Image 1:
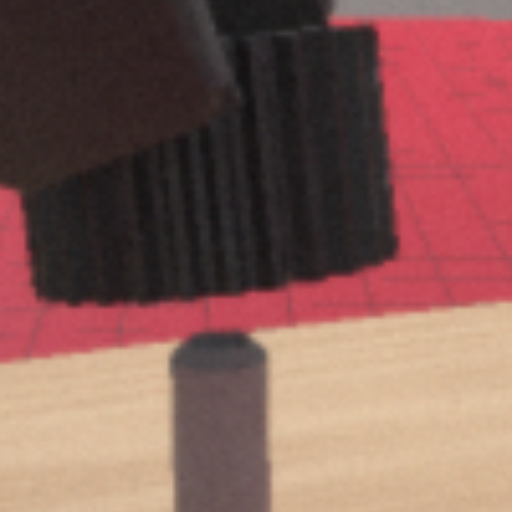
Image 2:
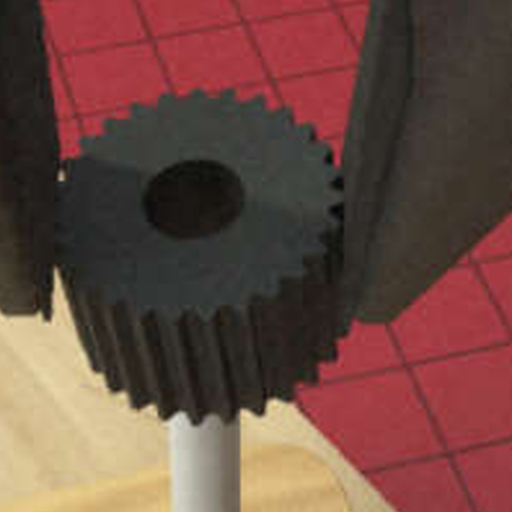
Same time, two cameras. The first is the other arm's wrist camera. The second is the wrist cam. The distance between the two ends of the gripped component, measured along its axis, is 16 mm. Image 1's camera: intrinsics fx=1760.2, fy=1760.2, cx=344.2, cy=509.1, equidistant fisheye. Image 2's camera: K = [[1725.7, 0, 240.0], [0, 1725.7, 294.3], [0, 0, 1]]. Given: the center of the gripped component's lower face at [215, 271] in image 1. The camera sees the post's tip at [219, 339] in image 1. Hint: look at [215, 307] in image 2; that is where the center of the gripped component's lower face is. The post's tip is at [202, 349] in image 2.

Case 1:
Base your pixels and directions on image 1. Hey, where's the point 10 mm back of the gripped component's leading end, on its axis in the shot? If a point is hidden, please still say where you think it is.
[199, 131]
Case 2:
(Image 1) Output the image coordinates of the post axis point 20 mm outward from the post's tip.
[216, 67]
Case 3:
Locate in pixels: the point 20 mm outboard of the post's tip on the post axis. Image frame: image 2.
[197, 196]
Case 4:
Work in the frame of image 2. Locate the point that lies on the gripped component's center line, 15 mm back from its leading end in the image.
[195, 208]
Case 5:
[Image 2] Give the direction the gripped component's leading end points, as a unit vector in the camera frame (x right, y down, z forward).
[0.10, 0.59, 0.80]
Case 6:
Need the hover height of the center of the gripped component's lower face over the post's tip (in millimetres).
6 mm
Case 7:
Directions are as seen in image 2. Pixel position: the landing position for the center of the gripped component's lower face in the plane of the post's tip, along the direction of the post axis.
[215, 347]
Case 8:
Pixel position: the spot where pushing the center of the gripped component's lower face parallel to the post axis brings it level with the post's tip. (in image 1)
[216, 345]
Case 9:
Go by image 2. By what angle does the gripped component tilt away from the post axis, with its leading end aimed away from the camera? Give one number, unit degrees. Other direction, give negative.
7.7
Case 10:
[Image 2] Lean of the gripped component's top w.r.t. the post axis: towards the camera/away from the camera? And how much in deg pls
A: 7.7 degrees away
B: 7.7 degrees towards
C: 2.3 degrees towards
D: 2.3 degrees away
B
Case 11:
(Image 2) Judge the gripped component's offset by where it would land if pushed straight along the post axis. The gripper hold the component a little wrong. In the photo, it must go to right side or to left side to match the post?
Left side
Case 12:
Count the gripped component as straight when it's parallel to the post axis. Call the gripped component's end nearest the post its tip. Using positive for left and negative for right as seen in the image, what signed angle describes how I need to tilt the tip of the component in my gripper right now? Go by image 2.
5.9°
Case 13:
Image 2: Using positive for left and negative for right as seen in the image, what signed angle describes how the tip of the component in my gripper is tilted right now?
-5.9°
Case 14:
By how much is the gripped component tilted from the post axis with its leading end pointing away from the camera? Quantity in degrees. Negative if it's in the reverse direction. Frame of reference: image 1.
-7.7
